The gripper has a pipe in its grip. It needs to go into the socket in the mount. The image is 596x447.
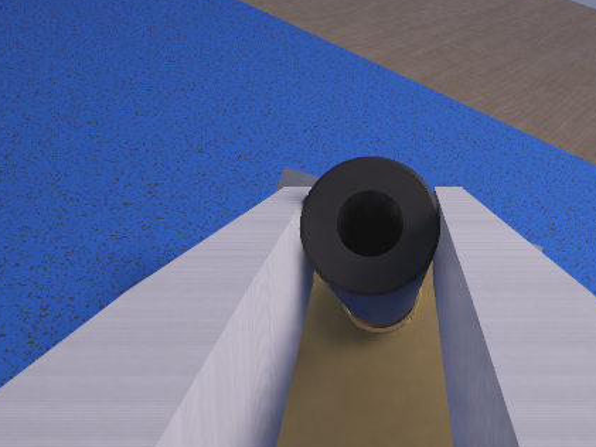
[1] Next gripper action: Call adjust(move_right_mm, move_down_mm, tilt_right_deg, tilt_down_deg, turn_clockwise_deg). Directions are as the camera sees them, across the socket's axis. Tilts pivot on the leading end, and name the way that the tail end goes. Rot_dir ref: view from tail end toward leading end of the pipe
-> adjust(-0.1, 0.1, 0, 0, 0)

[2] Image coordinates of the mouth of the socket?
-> (379, 288)

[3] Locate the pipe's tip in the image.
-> (379, 284)

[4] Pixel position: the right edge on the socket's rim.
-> (417, 288)

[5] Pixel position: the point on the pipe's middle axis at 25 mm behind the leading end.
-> (377, 273)

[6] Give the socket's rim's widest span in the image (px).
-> 78

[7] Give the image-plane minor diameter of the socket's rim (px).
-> 75

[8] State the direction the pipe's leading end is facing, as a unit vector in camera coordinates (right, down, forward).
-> [0.00, 0.35, 0.94]

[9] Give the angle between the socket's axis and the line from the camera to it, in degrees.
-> 6

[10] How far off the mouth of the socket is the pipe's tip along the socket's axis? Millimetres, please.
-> Hard to tell from nearly end-on: about 10 to 31 mm. A side view would help.

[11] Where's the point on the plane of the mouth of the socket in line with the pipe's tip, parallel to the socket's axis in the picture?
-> (380, 288)
